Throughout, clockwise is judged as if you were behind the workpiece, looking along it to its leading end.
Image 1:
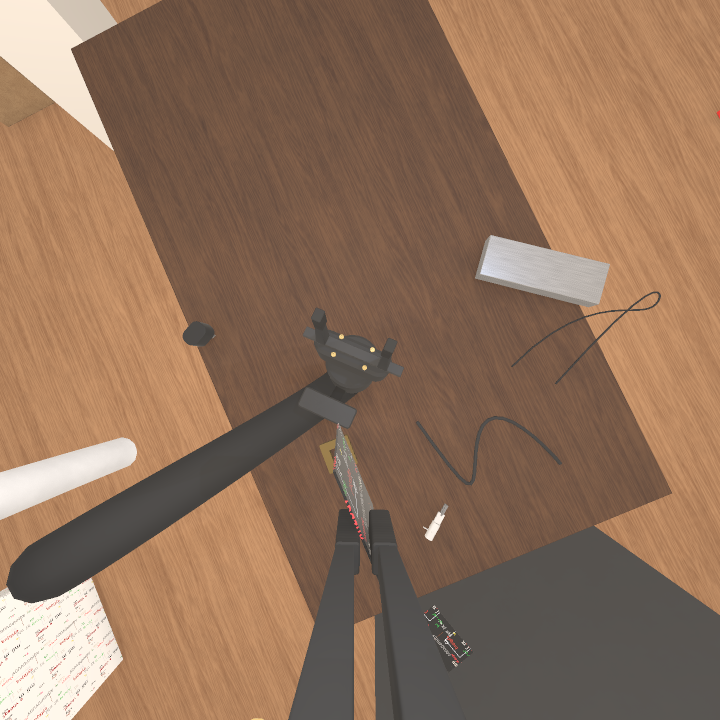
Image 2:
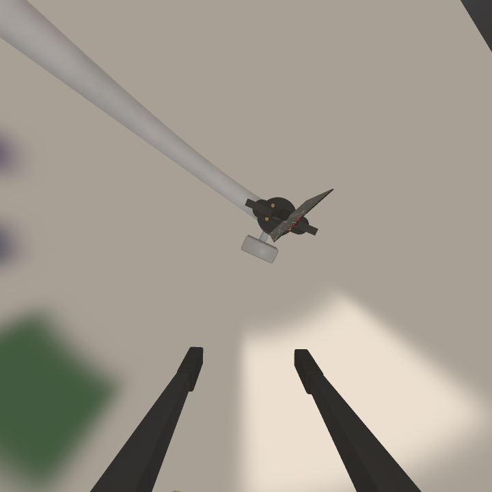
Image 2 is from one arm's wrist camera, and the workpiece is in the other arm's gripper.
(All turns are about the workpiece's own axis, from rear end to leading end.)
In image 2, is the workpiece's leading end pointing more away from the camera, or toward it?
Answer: toward

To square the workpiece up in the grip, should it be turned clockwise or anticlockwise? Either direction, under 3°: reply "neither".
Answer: clockwise

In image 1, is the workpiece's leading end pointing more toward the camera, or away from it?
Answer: away
